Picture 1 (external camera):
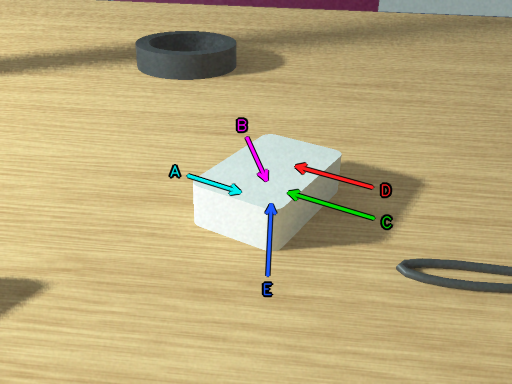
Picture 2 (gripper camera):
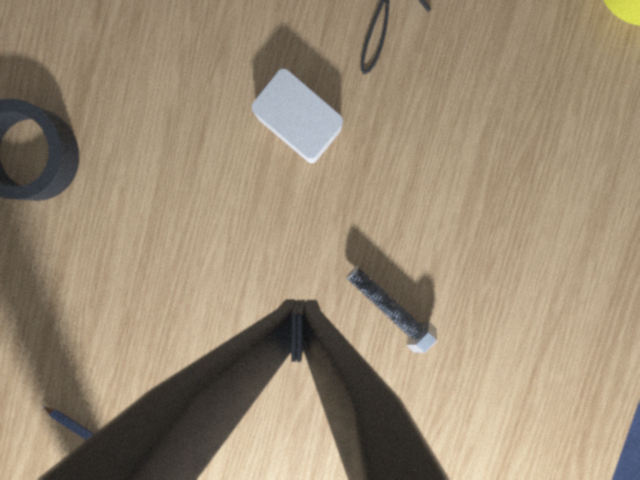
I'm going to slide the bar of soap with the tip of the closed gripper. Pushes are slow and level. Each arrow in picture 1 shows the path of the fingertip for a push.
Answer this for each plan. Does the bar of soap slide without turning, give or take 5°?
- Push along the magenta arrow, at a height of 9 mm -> No
